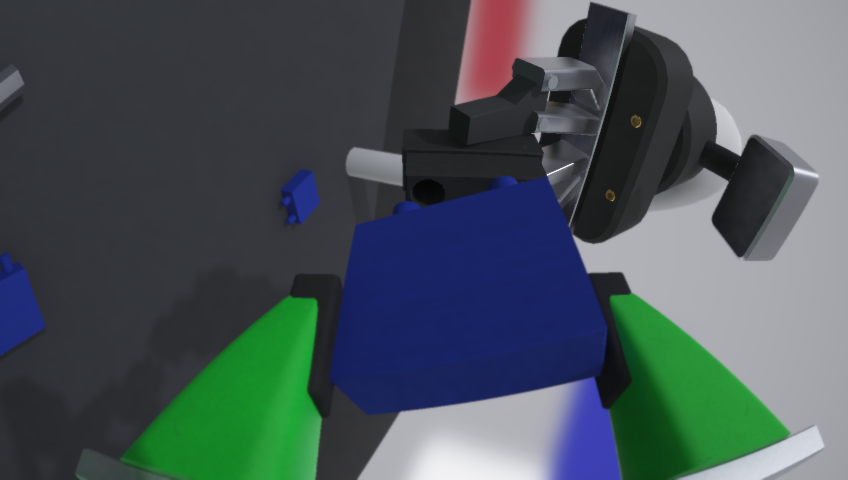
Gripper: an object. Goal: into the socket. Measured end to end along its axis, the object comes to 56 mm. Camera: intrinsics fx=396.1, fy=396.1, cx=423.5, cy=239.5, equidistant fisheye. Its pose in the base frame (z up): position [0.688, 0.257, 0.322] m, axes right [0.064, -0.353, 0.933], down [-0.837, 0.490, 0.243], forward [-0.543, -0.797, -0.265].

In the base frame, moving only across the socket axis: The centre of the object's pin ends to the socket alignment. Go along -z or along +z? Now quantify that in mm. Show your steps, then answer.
Move right ≈ 6.5 mm, along [0.24, -0.32, 0.92]
Move farther from the camera ≈ 1.1 mm, along [-0.96, -0.22, 0.18]
z: 6.5 × 0.92 + 1.1 × 0.18 = 6.2 mm
Final answer: +z, 6.2 mm
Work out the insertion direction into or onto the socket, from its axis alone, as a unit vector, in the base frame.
[0.15, -0.92, -0.36]
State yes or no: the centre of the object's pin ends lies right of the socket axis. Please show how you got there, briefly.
Tip at (454, 199), socket at (476, 195)
Gap along the axis ≈ 2.3 mm
Pushed straight in, it lands at (454, 195)
Its miss has a component of 22.5 px left
Scale that way ≈ 3.48 px/mm
Offset = 22.5 / 3.48 = 6.5 mm
Final answer: No
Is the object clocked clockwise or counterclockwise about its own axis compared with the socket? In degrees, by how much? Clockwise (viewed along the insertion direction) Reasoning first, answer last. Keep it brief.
Across its tip, its midline runs from (394, 215) to (517, 184)
Matched to the socket, that would run from (389, 198) to (517, 201)
So it's rolled about 19° counterclockwise
Final answer: Counterclockwise, 19°
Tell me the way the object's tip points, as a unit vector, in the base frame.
[0.15, -0.92, -0.36]
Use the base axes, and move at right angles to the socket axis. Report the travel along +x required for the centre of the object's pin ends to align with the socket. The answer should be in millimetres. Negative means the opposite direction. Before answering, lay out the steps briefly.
Move right ≈ 6.5 mm, along [0.24, -0.32, 0.92]
Move farther from the camera ≈ 1.1 mm, along [-0.96, -0.22, 0.18]
x: 6.5 × 0.24 + 1.1 × -0.96 = 0.5 mm
Final answer: +0.5
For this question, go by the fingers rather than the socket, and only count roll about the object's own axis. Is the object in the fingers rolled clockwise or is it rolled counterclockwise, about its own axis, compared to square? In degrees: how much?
Counterclockwise, 18°
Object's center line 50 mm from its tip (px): (468, 353)
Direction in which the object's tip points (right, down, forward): [0.00, -0.66, 0.75]
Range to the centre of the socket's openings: 11.4 cm
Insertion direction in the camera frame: [0.00, -0.66, 0.75]
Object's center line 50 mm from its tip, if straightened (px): (469, 353)
